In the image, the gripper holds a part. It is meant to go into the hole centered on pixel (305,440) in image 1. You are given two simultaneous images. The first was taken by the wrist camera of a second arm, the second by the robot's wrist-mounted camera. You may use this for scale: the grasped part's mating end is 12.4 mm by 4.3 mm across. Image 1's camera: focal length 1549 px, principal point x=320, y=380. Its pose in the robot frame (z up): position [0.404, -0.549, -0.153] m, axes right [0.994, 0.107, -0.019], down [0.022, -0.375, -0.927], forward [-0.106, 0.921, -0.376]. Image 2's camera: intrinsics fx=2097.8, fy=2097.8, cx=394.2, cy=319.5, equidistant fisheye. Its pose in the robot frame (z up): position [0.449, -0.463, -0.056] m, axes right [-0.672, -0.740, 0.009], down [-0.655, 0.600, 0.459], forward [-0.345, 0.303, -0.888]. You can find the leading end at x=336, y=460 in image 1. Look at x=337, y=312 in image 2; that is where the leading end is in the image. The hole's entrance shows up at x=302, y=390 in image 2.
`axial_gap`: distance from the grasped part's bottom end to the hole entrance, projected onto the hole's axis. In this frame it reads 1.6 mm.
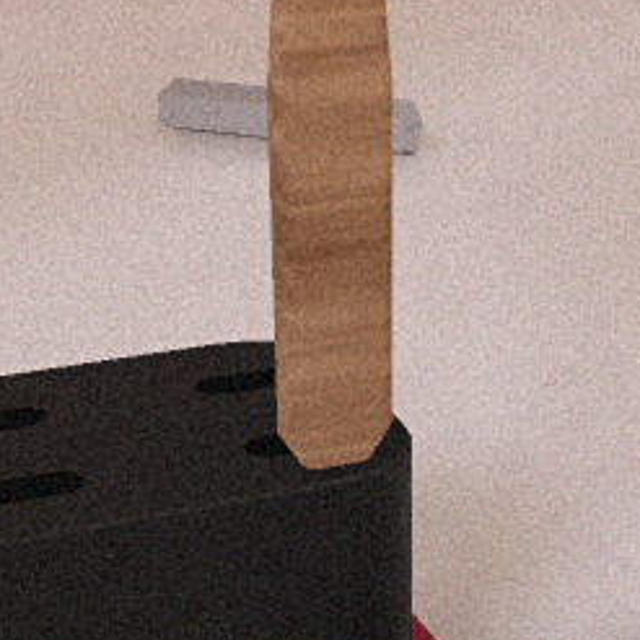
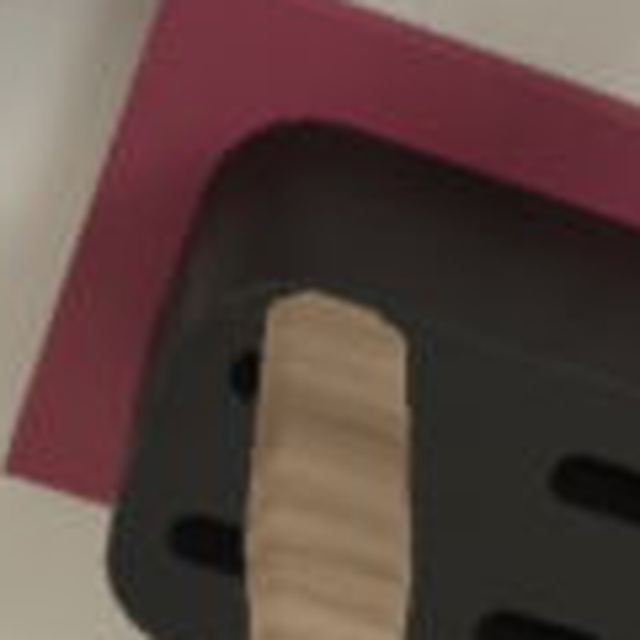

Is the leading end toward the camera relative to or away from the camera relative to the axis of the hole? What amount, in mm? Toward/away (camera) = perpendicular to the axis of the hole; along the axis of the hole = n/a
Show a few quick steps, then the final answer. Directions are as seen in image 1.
Image 1: leading end at x=336, y=460, hole at x=305, y=440
Image 2: leading end at x=337, y=312, hole at x=302, y=390
Let g be the gap along the axis, d the offset away from image 1's camera, and s the offset to the right in image 1
s ≈ 3.3 mm
In image 1 it looks -2.2 mm out along the axis: 0.91 g + 0.41 d = -2.2
In image 2 it looks 2.6 mm across the axis (right is positive): -0.6 d - 0.8 s = 2.6
Solving: g = 1.5 mm, d = -8.7 mm
Final answer: toward, 8.7 mm
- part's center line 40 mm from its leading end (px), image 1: x=329, y=74
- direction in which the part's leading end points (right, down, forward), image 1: [0.02, 0.93, 0.38]
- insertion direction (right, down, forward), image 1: [0.02, 0.93, 0.38]
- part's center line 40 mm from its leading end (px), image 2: x=328, y=566
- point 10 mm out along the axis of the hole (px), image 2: x=298, y=446
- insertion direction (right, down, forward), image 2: [-0.01, -0.46, 0.89]
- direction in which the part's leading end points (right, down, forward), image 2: [-0.01, -0.46, 0.89]
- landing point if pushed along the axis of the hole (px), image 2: x=337, y=304
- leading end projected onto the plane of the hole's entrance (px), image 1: x=336, y=474
